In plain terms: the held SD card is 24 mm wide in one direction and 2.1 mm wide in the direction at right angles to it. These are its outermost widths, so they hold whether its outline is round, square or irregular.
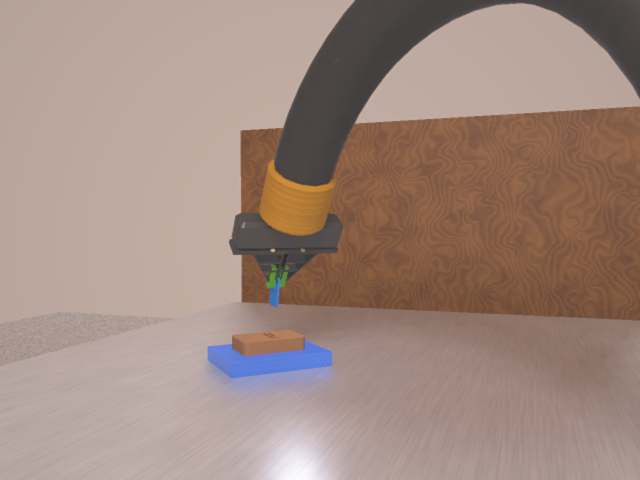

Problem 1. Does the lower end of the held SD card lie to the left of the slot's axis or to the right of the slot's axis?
right
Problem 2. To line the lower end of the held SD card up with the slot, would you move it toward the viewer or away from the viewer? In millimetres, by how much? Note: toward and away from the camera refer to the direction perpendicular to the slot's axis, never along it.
Can't tell exactly from this view: probably between 8 mm toward and 17 mm away. A closer look or another angle would help.
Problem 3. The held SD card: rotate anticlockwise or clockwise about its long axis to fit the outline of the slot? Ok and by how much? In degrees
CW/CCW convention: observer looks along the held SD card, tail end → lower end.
anticlockwise, 3°
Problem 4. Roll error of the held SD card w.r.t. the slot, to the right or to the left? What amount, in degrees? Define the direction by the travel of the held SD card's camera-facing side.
left, 3°
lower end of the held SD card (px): (273, 306)
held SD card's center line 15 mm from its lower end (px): (274, 292)
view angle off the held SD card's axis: 84°
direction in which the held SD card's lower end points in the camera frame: [-0.07, 1.00, -0.01]
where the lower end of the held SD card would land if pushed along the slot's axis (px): (273, 335)
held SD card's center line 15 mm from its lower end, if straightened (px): (273, 292)
